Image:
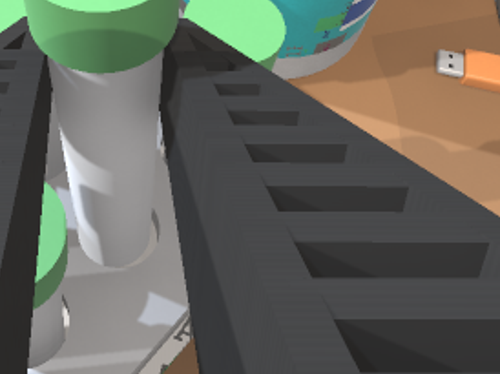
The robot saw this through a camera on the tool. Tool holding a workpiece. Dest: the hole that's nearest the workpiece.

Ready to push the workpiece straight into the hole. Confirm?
Not yet. Swing the workpiece's tail end 3.2° to the right, pivoting on its tip. Move the workpiece 0.9 mm to the right and 2.5 mm further from the camera. Then guide it straight in.
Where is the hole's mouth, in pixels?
x=119, y=226
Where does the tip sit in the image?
x=114, y=232
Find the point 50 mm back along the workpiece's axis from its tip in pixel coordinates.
x=107, y=104
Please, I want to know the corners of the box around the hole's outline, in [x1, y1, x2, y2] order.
[78, 189, 159, 267]
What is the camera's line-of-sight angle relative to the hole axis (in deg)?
22.0°
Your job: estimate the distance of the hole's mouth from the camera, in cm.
14.1 cm
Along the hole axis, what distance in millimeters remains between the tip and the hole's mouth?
3.2 mm
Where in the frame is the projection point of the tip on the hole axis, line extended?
x=119, y=220
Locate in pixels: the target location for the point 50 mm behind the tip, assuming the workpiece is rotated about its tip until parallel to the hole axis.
x=128, y=97
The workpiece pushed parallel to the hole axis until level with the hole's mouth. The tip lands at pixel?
x=113, y=238
